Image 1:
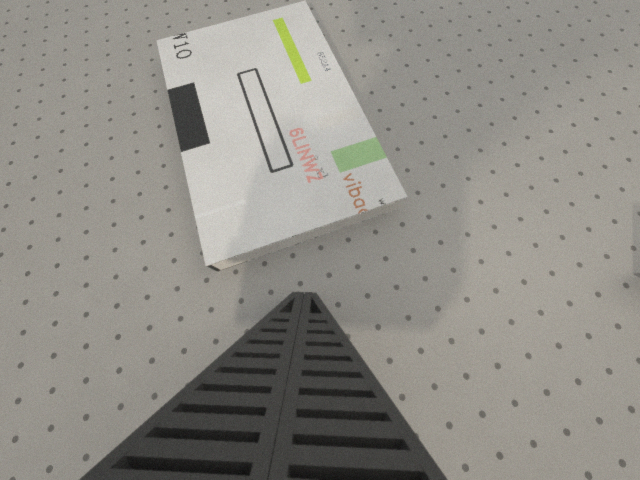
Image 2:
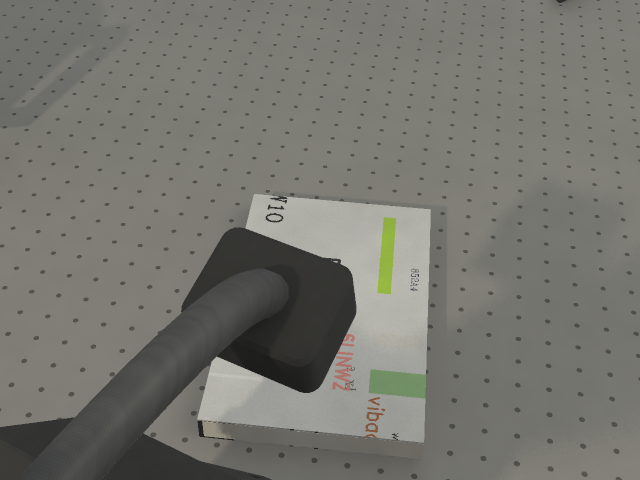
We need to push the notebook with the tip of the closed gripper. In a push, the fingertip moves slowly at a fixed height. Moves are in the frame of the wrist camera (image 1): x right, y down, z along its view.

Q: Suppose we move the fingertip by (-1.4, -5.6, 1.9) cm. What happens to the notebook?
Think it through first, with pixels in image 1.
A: The push goes from (304, 303) to (279, 181).
In image 1, it goes mostly up.
The center of mass is at (267, 117).
The push's line passes through the center of mass.
Pushing up, through the center of mass, slides it with almost no turn.
Answer: It slides along with almost no turn.

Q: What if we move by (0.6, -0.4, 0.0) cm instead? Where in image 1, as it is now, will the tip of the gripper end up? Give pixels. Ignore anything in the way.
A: (319, 294)

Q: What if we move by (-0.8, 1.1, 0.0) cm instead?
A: (286, 330)
